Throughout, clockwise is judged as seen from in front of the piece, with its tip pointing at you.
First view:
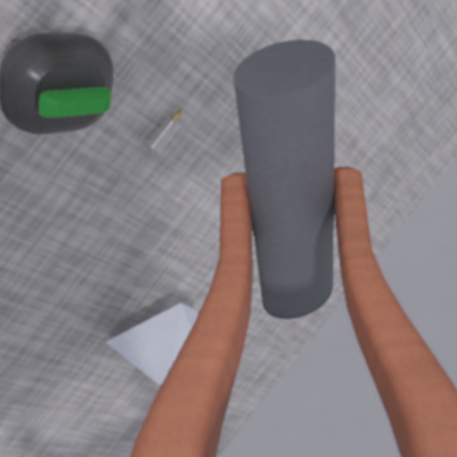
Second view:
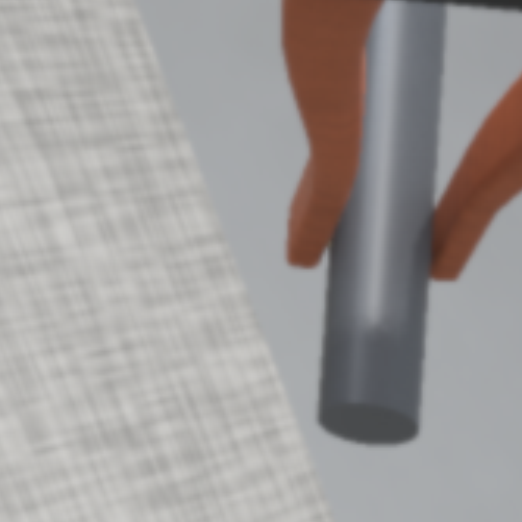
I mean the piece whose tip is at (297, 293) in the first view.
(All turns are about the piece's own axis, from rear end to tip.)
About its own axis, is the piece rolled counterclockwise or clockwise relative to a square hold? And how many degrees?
26° clockwise

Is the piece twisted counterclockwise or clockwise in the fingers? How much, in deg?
26° clockwise
